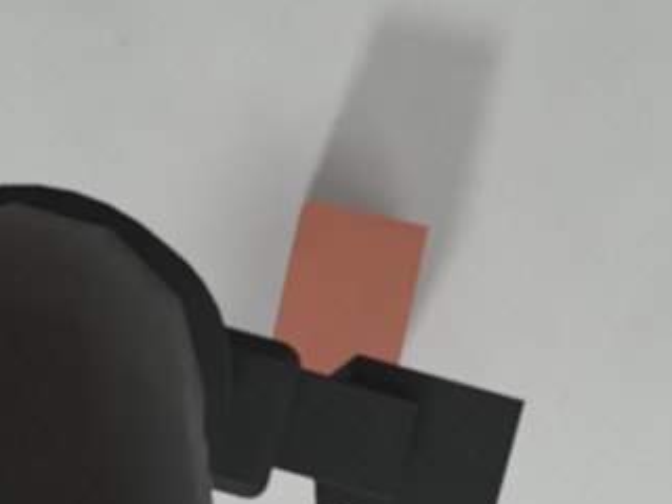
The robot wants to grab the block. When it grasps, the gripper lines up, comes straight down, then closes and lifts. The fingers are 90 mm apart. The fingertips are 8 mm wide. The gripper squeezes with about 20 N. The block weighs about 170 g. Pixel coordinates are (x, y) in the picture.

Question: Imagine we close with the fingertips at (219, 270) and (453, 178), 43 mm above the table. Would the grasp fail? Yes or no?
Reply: Yes
